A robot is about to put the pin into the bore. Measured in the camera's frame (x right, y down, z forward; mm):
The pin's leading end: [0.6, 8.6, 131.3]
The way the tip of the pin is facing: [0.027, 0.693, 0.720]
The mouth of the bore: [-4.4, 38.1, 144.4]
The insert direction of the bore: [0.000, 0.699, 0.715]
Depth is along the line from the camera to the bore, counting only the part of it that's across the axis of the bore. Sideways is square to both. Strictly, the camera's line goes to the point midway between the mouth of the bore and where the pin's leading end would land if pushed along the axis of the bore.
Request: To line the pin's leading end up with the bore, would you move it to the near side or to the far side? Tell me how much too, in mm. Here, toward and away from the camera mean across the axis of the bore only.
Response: 11.7 mm to the near side

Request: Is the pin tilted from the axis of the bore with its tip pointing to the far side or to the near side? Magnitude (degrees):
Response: 0.4° to the far side

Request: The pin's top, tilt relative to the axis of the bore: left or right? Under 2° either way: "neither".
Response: neither

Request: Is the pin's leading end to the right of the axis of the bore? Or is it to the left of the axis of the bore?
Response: right
